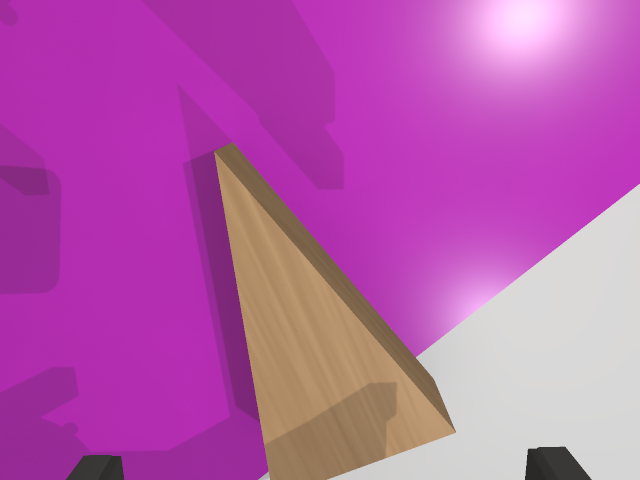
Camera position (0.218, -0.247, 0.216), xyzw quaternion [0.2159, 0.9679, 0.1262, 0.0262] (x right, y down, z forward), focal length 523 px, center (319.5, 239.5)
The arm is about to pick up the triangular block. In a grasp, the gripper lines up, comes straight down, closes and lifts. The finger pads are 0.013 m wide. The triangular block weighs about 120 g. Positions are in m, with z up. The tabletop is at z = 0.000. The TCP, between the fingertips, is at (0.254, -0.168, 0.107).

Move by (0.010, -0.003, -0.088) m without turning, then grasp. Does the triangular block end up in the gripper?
Yes.

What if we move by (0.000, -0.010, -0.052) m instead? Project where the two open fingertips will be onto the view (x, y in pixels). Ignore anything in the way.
(165, 347) and (455, 342)
